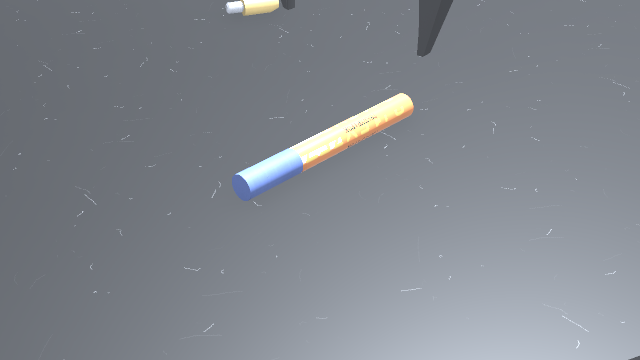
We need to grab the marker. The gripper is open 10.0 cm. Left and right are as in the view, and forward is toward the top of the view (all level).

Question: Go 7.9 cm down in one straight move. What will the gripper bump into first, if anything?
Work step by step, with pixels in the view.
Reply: Path of the gripper's tip: [352, 30] to [349, 144]
Height above the table: 7.0 cm to -0.9 cm
After 7.0 cm, a finger hits the table at [410, 162].
Answer: The table
